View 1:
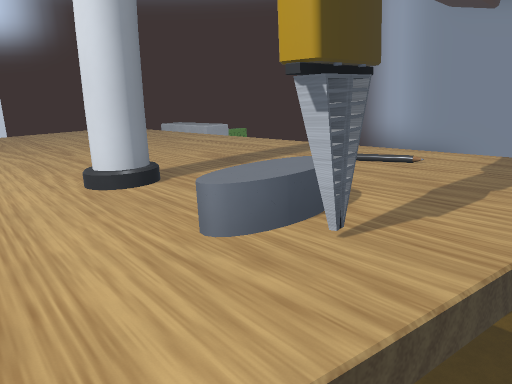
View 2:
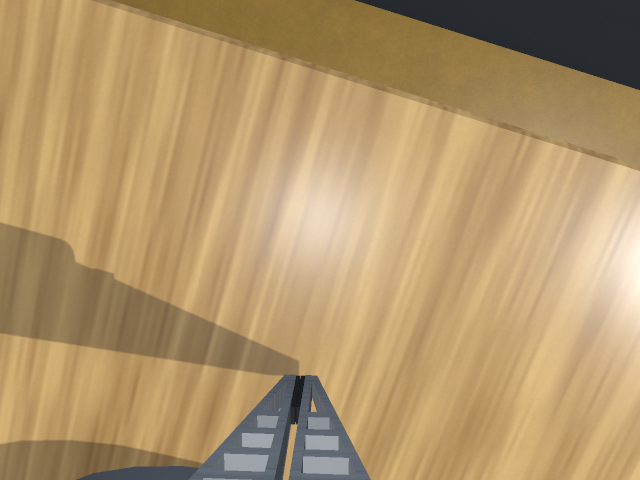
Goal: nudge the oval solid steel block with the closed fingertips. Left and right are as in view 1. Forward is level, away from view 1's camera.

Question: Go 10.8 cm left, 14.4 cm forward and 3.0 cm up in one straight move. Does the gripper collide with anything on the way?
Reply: Yes.
